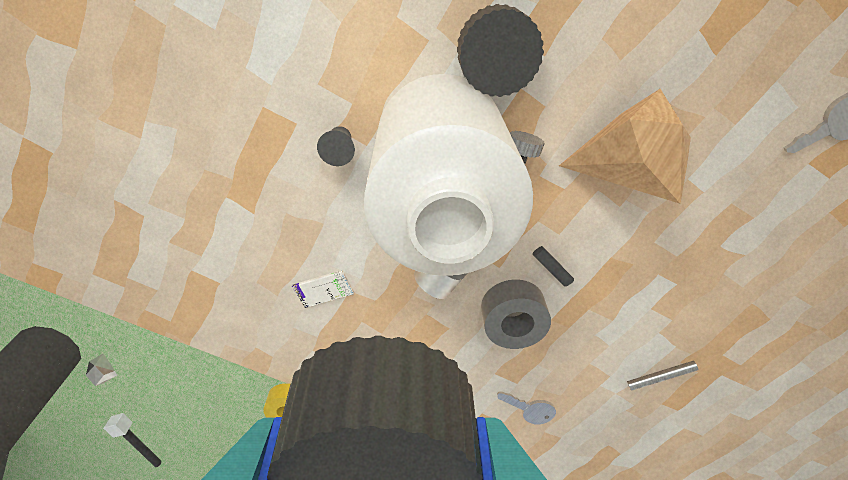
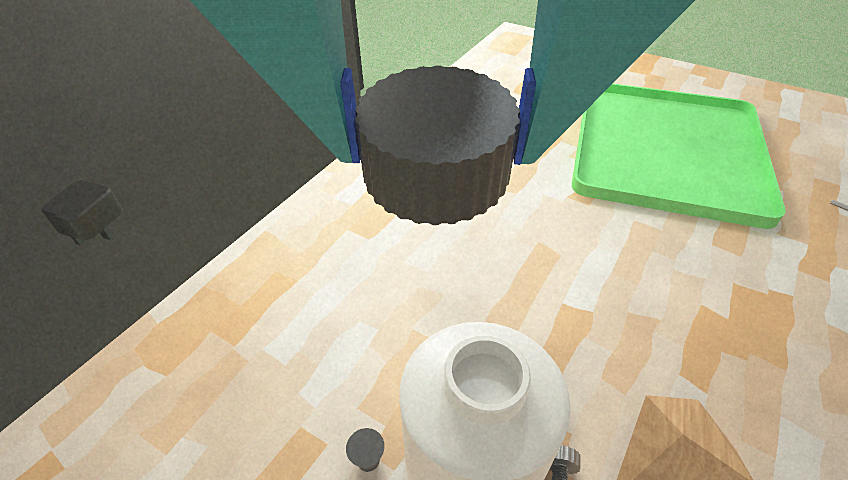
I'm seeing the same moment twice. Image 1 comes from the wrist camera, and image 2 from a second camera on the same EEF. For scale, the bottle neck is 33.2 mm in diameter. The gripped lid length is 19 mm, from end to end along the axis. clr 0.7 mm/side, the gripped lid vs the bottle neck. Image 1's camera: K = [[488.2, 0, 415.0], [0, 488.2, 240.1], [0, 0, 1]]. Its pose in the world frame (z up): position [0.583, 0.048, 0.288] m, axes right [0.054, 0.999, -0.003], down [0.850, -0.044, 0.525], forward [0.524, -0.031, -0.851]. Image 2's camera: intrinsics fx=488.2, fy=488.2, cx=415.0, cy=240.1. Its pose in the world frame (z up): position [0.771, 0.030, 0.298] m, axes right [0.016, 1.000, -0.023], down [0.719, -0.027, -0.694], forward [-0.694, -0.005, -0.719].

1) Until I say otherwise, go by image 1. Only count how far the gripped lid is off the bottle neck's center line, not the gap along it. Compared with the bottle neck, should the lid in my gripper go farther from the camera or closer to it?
It should go farther from the camera.
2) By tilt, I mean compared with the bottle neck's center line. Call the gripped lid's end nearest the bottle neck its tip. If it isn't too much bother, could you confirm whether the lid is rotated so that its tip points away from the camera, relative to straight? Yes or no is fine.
No
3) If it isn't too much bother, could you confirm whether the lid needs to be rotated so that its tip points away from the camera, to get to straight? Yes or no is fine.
Yes
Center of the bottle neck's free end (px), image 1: (450, 229)
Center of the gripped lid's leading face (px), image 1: (381, 399)
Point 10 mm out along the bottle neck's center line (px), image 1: (452, 243)
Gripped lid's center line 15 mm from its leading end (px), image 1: (377, 465)
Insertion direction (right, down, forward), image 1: [0.00, -0.53, 0.85]
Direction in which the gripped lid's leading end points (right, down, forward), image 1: [0.00, -0.58, 0.81]
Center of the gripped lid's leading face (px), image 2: (436, 171)
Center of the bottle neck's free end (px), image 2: (487, 370)
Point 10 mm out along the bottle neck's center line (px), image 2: (489, 357)
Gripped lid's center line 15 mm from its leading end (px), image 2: (436, 125)
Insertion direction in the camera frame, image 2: [0.02, 0.69, 0.72]
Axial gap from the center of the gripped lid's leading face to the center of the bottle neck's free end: 88.8 mm
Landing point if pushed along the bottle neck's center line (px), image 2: (434, 348)
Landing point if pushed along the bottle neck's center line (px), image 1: (396, 206)
